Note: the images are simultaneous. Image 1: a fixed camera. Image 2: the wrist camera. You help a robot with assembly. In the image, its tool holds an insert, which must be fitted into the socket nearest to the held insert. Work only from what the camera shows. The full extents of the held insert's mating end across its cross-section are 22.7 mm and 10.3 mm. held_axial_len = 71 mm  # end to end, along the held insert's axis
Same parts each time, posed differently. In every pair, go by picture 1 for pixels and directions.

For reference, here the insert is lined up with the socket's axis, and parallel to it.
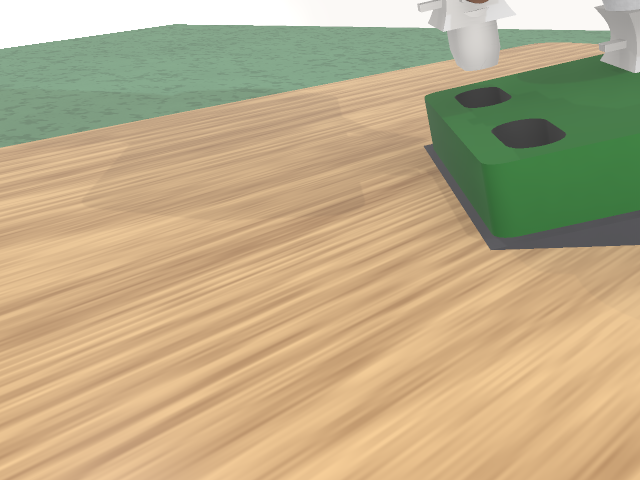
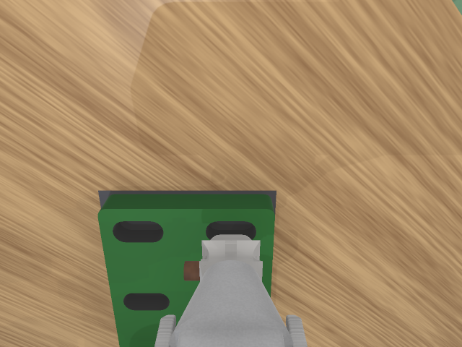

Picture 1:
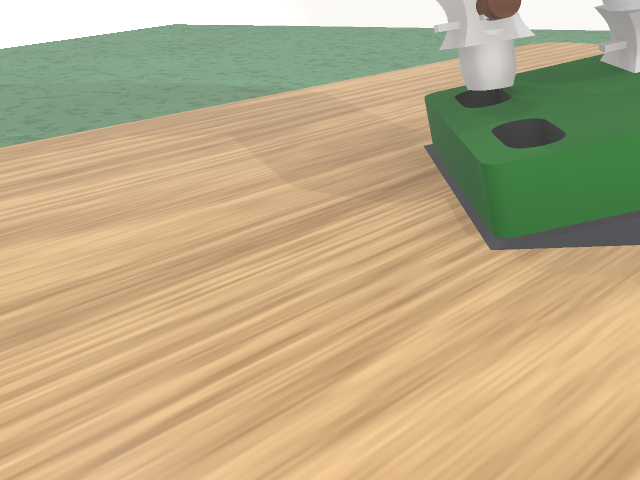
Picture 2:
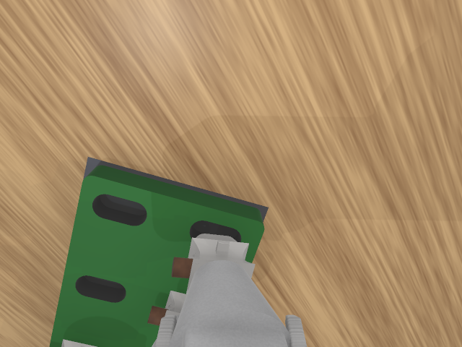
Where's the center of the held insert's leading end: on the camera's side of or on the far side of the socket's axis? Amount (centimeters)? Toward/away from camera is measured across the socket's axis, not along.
0.08 cm to the far side
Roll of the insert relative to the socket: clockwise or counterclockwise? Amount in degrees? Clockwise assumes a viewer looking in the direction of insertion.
6° counterclockwise
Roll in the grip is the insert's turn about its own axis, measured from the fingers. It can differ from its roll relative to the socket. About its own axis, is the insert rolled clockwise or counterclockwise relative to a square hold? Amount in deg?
12° clockwise
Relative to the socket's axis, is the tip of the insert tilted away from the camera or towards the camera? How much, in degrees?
8° towards
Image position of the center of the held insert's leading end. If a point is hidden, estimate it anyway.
(489, 87)
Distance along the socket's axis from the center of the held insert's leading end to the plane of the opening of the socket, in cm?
0.19 cm

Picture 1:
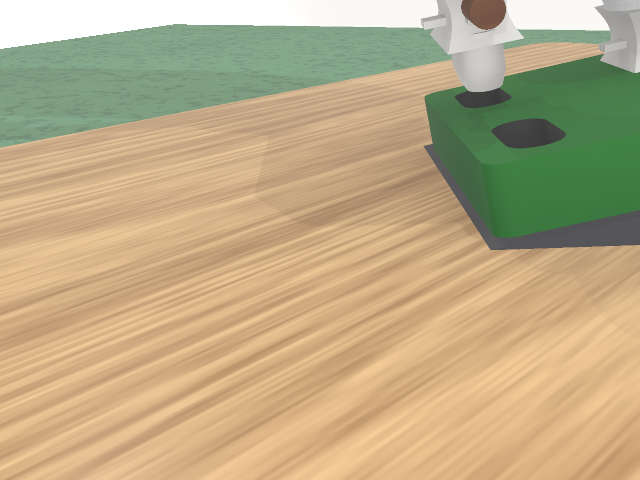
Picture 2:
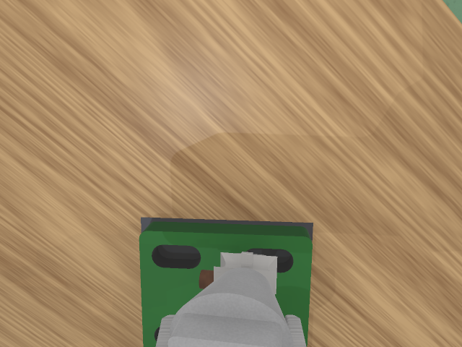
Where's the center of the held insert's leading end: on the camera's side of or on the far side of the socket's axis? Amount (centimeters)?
0.80 cm to the camera's side
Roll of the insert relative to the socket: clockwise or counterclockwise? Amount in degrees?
0°
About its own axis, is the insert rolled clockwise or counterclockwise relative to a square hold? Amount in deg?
0°
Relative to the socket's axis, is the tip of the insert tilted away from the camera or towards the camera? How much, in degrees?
5° away
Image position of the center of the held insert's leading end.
(480, 81)
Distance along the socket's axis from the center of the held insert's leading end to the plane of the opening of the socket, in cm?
0.55 cm

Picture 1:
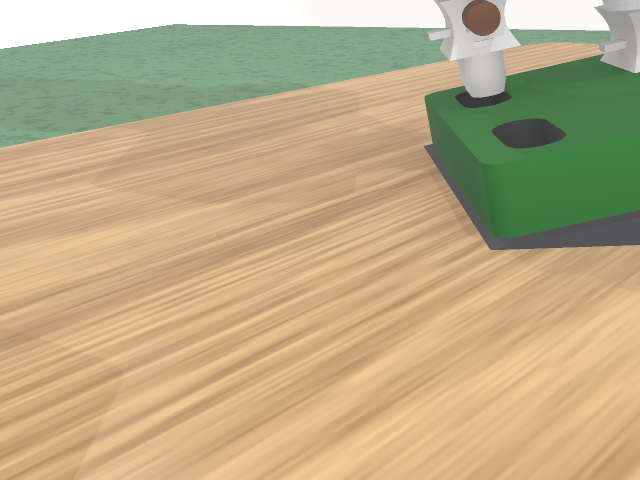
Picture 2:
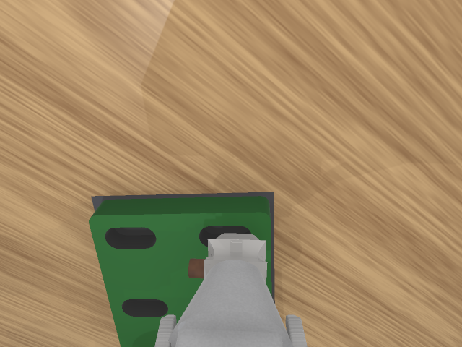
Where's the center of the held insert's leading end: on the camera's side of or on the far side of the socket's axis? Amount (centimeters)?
0.60 cm to the far side
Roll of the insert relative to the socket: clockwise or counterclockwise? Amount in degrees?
3° clockwise
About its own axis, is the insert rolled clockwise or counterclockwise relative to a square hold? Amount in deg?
0°
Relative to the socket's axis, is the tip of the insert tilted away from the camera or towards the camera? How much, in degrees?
0°
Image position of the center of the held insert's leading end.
(484, 89)
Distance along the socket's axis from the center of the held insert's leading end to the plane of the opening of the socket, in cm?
0.06 cm
